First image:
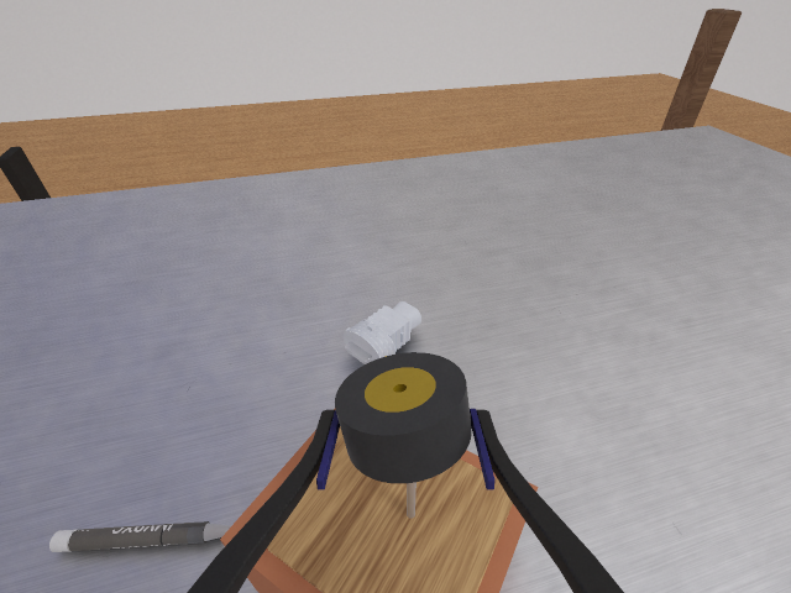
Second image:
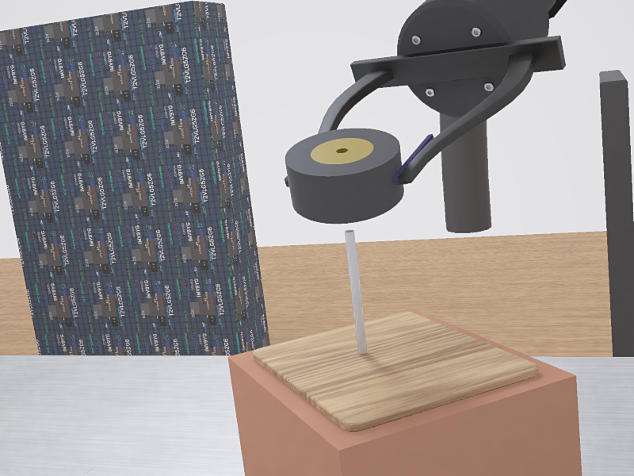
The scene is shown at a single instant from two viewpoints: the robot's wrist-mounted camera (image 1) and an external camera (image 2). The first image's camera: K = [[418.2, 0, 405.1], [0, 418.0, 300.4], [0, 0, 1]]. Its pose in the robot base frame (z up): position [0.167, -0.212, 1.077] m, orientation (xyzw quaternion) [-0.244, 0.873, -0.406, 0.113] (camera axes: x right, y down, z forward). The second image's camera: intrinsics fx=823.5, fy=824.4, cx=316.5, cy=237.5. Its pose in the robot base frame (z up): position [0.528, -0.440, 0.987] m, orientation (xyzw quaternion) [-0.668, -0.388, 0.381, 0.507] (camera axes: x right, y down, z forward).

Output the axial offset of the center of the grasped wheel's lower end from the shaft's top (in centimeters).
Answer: 1.45 cm
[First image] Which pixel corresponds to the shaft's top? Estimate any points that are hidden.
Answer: [412, 454]
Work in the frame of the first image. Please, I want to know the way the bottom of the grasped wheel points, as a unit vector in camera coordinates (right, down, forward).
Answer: [0.15, 0.90, 0.41]
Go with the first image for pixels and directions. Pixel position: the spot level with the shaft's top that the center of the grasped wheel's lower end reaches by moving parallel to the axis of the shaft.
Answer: [408, 454]
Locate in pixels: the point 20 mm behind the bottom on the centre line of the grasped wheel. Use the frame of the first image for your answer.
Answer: [400, 392]
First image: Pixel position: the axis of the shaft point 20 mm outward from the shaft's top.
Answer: [412, 426]
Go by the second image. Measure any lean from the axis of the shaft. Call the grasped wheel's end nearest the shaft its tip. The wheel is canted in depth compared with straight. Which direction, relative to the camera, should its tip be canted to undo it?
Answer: Toward the camera
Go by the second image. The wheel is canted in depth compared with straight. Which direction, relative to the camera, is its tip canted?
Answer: Away from the camera
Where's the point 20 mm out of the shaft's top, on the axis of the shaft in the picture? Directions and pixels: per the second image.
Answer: [344, 184]
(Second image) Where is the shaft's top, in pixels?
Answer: [349, 230]
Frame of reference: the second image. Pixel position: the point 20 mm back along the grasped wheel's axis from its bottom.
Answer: [342, 154]
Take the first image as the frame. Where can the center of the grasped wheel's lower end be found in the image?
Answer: [409, 434]
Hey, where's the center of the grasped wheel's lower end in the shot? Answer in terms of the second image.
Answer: [348, 197]
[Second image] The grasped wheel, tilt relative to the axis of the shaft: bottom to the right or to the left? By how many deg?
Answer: right, 1°
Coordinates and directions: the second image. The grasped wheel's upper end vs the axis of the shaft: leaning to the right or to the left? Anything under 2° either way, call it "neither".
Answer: neither
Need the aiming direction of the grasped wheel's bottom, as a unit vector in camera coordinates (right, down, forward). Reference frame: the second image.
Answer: [0.13, 0.86, 0.49]
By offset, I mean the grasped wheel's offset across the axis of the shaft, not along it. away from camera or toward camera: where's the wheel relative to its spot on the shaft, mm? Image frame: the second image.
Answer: toward camera, 0.8 mm
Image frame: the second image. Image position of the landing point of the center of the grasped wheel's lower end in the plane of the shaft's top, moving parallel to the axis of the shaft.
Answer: [351, 230]
